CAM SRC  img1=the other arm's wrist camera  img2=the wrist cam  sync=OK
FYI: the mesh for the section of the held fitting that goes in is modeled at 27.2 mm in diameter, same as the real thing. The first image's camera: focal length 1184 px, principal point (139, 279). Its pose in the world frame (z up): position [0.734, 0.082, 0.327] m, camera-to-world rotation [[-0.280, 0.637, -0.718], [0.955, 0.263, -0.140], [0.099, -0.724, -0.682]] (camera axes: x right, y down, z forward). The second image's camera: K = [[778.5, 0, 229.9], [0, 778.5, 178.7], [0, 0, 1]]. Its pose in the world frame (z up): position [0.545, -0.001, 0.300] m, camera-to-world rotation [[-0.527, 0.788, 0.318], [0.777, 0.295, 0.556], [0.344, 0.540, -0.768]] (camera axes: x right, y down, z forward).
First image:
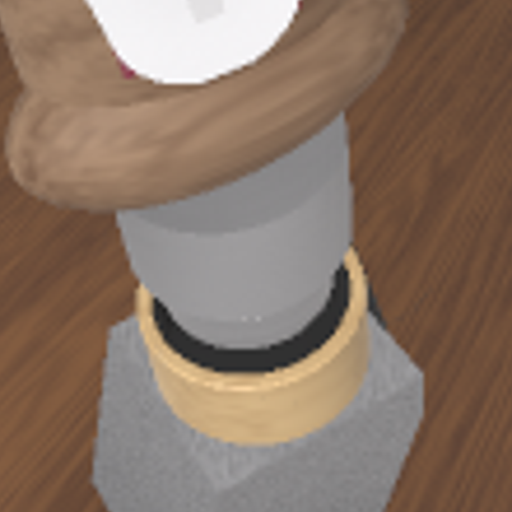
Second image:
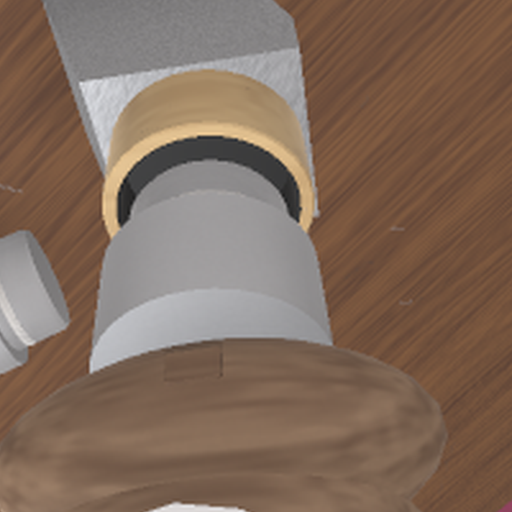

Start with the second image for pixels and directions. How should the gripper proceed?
It's lined up and straight, so push it straight in.
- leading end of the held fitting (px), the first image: (247, 282)
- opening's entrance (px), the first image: (249, 291)
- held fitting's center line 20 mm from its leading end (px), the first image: (232, 199)
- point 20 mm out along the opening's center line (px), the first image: (234, 209)
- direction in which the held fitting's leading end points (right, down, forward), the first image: [0.18, 0.61, 0.77]
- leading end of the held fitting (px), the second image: (209, 220)
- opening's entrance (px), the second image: (209, 211)
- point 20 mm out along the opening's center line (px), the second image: (211, 296)
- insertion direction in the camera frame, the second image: [-0.04, -0.62, 0.79]
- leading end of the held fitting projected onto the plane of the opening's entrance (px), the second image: (209, 211)
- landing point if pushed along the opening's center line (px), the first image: (249, 291)
